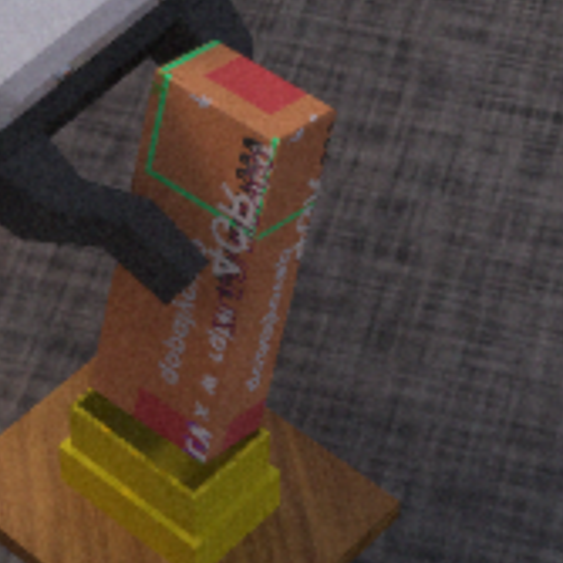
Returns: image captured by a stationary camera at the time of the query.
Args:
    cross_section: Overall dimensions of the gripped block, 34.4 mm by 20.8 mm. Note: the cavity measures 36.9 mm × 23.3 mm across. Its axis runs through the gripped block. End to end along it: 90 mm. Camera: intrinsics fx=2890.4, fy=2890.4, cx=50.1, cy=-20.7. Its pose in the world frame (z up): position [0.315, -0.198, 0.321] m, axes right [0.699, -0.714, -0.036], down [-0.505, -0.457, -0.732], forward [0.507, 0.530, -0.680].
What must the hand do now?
Tilt the gripped block's top 10° left and 12° towards the camera, pivoting on its leading end. Twist it 2° clockwise, as seen from its top. Move the gripped block 1 mm left. Then push it straight in.

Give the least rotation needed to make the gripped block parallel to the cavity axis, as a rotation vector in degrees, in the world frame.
[0, -16, 0]

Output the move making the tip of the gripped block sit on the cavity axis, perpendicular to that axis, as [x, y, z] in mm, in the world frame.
[-1.1, 0.7, 0.0]

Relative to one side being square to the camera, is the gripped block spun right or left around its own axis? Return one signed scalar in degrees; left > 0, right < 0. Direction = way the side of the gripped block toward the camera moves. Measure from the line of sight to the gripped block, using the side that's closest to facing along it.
31

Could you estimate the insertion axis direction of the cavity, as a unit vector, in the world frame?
[0.00, 0.00, -1.00]

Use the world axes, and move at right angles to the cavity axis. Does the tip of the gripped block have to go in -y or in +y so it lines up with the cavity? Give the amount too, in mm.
+y, 1 mm
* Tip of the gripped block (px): (173, 409)
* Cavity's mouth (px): (168, 418)
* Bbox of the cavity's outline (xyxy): [76, 348, 261, 491]
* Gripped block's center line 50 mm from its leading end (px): (212, 236)
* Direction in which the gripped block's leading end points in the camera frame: [-0.15, 0.85, 0.51]
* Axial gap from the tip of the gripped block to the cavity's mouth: 3 mm
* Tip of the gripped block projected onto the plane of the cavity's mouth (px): (174, 417)
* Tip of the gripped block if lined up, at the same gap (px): (168, 410)
